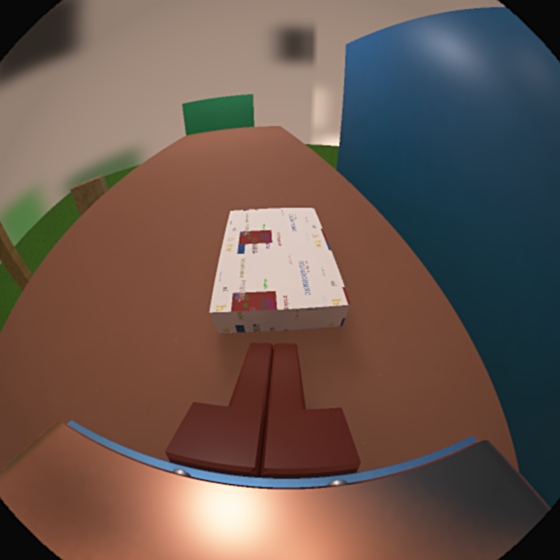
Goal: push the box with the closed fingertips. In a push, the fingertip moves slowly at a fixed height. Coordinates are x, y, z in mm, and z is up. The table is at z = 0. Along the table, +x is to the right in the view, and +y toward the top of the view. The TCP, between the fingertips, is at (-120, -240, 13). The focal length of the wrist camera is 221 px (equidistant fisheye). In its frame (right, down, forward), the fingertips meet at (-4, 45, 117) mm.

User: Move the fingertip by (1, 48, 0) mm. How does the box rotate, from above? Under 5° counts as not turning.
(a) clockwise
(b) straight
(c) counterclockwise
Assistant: b

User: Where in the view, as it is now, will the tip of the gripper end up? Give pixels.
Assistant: (275, 295)

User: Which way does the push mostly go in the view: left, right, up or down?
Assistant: up

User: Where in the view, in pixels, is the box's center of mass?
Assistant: (275, 256)

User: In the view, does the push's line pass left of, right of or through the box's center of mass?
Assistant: Through it
